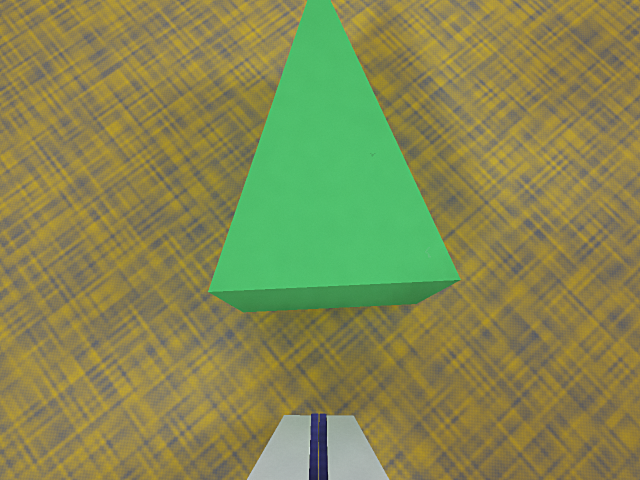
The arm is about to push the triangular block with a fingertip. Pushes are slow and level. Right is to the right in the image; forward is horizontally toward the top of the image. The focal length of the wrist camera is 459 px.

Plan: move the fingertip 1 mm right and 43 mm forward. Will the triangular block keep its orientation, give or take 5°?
Yes.
